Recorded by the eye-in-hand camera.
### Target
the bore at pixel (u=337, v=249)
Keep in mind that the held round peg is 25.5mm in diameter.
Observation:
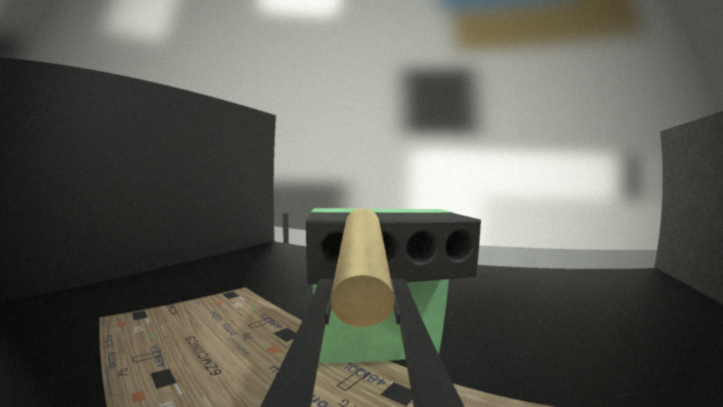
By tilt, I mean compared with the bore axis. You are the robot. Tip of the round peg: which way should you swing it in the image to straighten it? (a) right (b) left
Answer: b
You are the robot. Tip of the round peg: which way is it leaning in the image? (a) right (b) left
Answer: a
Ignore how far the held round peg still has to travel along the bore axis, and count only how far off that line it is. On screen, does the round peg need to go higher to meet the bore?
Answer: No
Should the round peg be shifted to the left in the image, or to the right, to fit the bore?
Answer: It should be shifted to the left.
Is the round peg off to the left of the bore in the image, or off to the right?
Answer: It's off to the right.
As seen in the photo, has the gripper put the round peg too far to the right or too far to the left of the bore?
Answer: It has put it too far to the right.
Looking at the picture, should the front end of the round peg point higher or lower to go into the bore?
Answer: lower
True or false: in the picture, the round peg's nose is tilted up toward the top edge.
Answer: True
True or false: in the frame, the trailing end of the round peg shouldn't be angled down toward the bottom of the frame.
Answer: True
